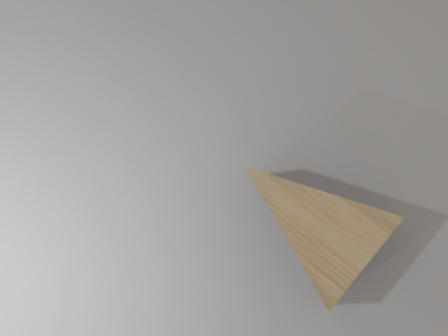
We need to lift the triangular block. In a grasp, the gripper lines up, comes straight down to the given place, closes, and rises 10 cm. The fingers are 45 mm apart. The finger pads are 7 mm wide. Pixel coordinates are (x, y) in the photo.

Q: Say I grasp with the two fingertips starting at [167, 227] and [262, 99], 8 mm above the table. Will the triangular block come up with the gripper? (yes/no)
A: no
